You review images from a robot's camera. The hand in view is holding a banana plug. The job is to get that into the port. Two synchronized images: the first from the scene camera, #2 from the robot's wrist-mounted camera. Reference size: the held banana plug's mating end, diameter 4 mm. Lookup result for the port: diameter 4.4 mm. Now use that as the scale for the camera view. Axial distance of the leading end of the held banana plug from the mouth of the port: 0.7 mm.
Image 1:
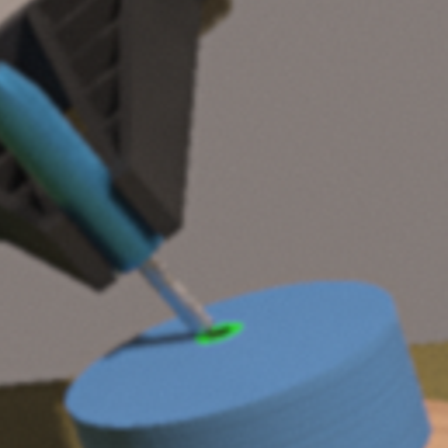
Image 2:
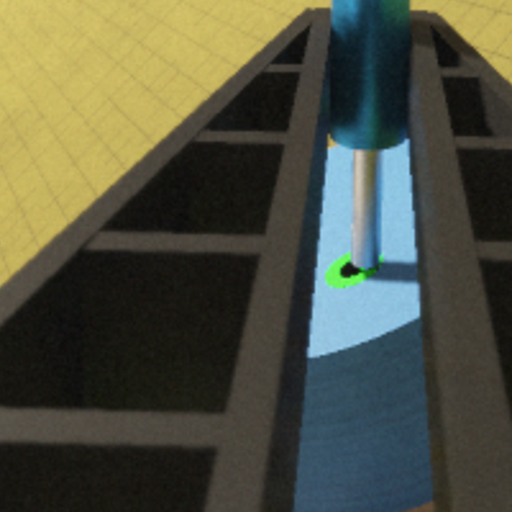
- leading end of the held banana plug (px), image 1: (206, 330)
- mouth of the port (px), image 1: (219, 332)
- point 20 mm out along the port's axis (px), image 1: (184, 225)
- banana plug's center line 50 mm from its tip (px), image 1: (19, 114)
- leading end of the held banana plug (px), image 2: (365, 264)
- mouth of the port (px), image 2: (354, 267)
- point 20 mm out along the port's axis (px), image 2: (301, 135)
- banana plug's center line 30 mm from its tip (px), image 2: (370, 45)
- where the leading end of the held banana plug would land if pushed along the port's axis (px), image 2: (367, 269)
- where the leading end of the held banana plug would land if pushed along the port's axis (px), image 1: (207, 334)
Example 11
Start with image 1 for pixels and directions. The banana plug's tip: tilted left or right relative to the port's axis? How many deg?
right, 21°
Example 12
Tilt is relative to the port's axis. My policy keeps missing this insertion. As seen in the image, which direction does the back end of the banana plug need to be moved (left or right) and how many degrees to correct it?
Right, 21 degrees
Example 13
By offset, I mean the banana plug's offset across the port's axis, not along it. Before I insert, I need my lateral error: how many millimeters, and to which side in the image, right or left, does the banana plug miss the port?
2.0 mm, left
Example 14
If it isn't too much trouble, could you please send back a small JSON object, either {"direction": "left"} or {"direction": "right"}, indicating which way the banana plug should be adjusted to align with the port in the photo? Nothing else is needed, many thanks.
{"direction": "right"}
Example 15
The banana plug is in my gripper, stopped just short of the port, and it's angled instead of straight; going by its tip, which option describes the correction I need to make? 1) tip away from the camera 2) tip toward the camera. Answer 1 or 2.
2
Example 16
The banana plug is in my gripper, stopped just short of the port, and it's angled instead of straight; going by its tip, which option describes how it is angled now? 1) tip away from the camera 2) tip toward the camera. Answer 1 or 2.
1
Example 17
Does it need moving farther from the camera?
No.
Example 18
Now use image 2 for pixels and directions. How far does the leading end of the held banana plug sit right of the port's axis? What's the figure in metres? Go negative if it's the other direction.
0.0016
